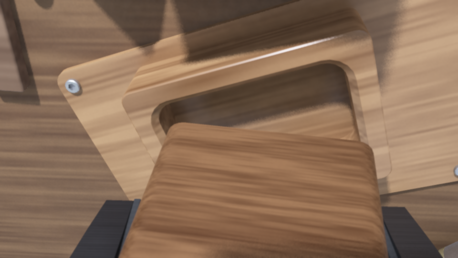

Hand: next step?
Tilt the grasped block's rear end 5° right and 7° closer to the camera, pivoting on its leading end. Roll it 20° counterclockwise, as seen from its rear end. Shift the grasped block 1.6 mm left and 5.0 mm closer to the camera. Then push it straight in.
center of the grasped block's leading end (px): (265, 175)
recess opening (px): (260, 138)
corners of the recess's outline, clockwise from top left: (150, 111), (345, 61), (365, 163), (194, 197)
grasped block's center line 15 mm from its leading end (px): (259, 217)
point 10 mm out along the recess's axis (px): (259, 158)
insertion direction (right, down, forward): [0.08, -0.57, 0.82]
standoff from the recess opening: 11.4 mm
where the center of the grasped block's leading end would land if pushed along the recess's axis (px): (265, 151)
